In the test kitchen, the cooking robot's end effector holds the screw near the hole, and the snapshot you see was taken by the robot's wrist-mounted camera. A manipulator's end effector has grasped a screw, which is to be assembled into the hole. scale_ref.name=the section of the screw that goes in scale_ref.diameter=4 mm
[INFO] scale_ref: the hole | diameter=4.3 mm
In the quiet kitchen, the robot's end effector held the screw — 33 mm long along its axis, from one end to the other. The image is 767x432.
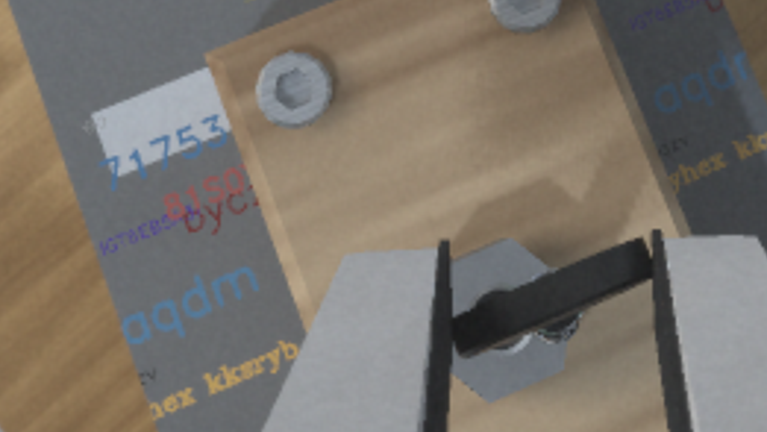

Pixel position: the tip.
[553, 316]

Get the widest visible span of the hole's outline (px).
62 px

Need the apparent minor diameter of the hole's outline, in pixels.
58 px

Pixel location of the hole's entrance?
[500, 319]

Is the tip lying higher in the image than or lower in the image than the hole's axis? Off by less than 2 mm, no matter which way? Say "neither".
neither

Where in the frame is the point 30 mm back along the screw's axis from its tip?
[552, 297]

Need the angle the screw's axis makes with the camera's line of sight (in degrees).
2 degrees

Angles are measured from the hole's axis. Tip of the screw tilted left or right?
Right

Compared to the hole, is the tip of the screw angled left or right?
Right.

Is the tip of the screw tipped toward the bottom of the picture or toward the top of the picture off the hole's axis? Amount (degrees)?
Down, 4 degrees

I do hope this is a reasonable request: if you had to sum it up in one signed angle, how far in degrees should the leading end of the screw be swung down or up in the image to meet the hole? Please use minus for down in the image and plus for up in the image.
+4°

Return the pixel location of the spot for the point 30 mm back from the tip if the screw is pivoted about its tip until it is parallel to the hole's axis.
[608, 330]

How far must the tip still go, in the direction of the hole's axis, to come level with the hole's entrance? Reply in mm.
Can't tell exactly from nearly end-on: roughly 0 to 6 mm. A side view would help.

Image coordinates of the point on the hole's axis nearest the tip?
[501, 319]
